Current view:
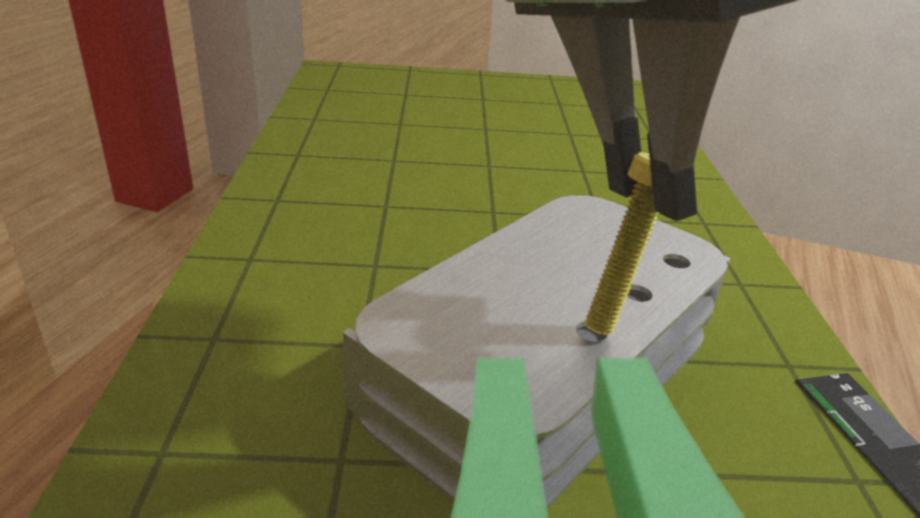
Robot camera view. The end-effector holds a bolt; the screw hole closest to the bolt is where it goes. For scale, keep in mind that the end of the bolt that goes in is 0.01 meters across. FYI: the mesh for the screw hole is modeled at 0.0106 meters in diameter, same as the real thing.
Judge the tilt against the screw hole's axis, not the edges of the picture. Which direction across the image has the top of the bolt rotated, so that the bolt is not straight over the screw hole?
Right

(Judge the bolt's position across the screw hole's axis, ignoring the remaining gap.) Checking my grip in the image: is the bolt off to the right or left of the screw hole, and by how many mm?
Right, 2 mm

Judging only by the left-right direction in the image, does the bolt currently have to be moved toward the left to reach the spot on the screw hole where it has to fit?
Yes

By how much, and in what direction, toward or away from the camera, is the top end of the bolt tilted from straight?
14° away from the camera

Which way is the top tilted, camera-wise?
Away from the camera.

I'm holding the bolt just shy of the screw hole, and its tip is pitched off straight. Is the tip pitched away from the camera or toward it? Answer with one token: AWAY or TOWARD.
TOWARD

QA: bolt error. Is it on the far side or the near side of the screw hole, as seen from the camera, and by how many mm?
Near side, 2 mm

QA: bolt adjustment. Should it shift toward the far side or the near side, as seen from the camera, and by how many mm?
Far side, 2 mm
